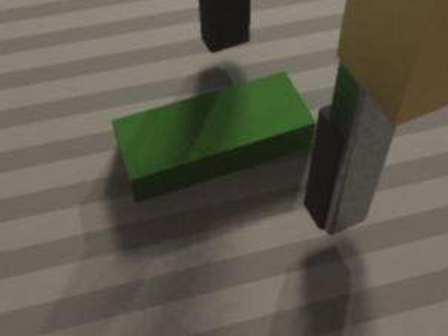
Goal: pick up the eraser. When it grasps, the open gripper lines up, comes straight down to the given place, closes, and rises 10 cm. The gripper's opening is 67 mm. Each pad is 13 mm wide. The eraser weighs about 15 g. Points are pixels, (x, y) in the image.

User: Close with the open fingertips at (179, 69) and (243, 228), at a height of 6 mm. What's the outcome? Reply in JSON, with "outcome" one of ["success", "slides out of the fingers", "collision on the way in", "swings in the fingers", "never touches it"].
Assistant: {"outcome": "success"}
